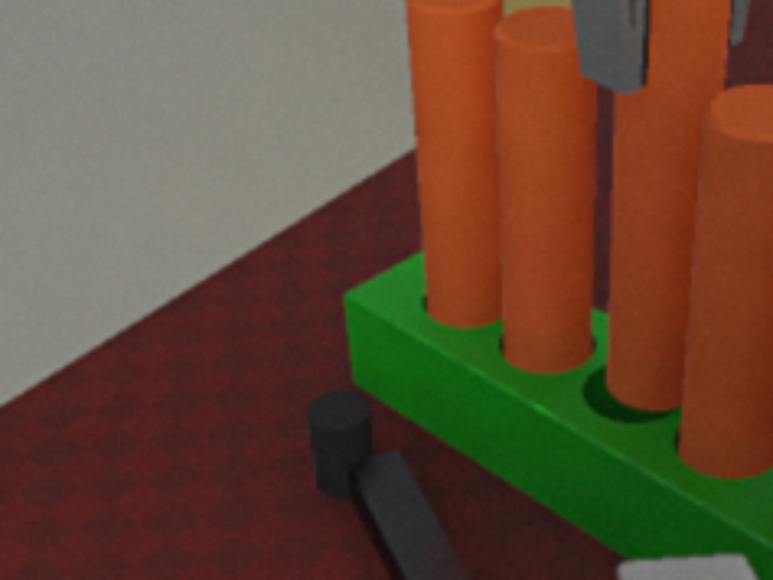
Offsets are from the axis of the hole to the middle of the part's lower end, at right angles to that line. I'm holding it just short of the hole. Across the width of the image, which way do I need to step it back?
To the left.
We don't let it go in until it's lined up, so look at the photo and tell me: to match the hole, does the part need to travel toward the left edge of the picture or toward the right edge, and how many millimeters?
Toward the left edge, 4 mm
